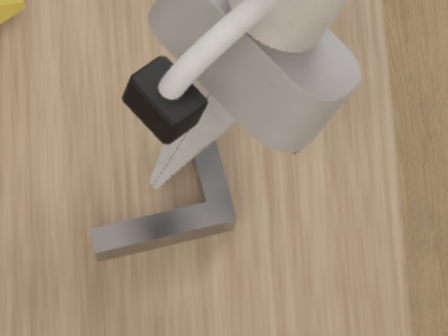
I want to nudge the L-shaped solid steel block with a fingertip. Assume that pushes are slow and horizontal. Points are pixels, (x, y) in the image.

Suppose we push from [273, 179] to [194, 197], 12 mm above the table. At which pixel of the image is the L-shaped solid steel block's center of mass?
[180, 200]

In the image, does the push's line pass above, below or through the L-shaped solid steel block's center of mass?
Through it

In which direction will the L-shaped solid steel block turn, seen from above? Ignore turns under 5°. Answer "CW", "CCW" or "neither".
neither
